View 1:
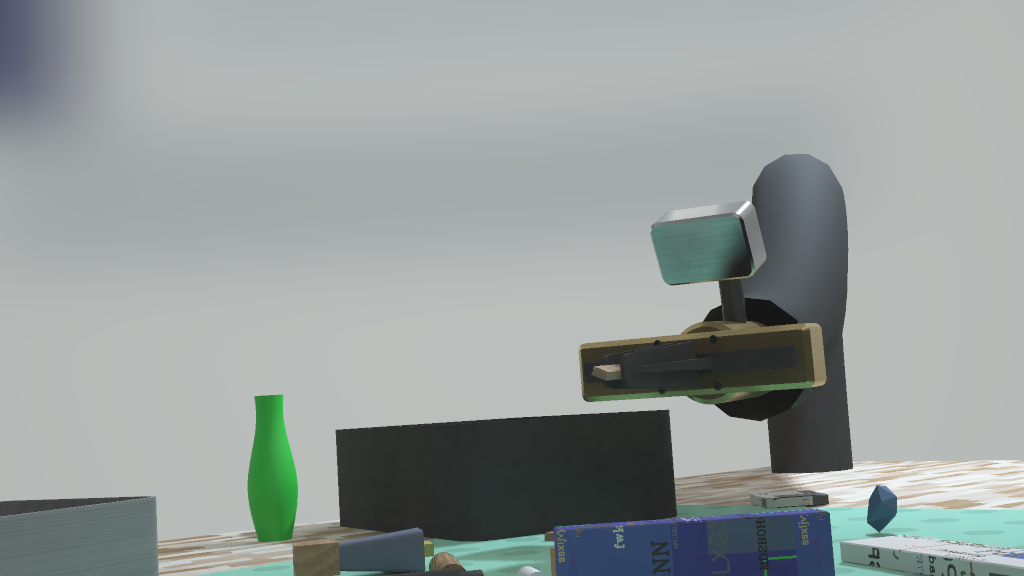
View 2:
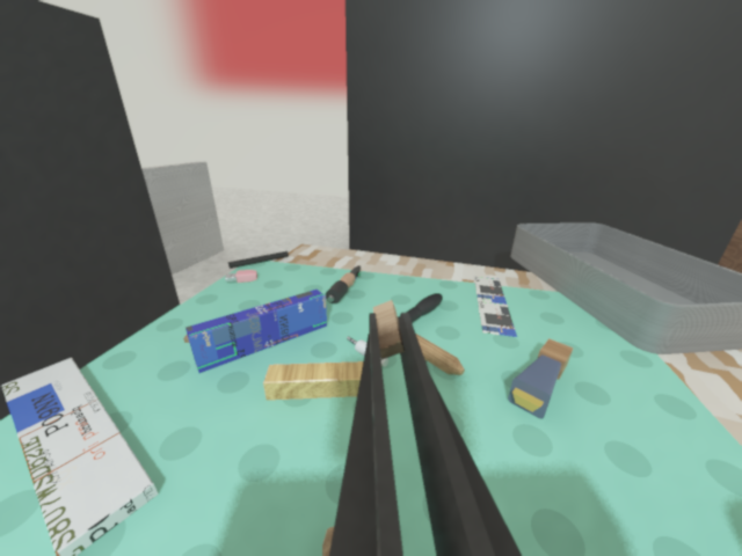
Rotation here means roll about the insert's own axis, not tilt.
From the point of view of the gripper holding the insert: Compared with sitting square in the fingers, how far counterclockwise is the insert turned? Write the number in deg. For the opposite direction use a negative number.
24

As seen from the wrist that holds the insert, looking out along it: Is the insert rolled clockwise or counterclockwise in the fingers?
Counterclockwise

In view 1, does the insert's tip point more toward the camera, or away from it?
Toward

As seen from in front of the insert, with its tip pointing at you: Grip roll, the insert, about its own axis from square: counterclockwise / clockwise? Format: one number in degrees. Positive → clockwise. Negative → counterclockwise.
24
